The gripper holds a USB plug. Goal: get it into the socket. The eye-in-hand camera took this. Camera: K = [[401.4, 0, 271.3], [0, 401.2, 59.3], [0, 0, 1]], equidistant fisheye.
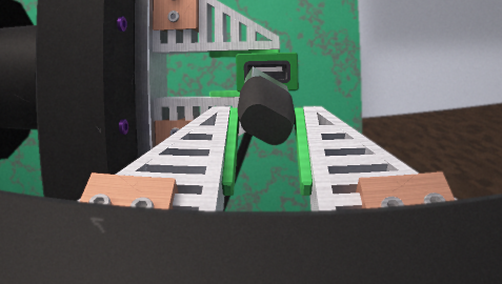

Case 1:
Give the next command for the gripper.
Swing the USB plug's tail end 19 degrees toward the top of the picture, pivoting on its tip. Twist it 33 degrees anticlockwise, as seen from its tail end. Shift the USB plug 3.2 mm toward the top of the picture. Then slide it straight in.
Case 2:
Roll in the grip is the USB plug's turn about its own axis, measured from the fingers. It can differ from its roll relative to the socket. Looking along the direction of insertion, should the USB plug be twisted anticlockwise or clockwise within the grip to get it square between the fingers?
anticlockwise
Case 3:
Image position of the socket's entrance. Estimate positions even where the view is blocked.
(267, 72)
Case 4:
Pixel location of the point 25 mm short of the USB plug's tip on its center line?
(266, 117)
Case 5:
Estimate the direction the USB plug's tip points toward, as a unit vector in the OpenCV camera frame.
[-0.01, -0.28, 0.96]
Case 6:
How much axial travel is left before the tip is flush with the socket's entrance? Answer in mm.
Hard to tell when looking along the axis: about 3 to 16 mm. A side view would help.
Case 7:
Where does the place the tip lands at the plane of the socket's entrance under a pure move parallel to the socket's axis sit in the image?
(266, 82)
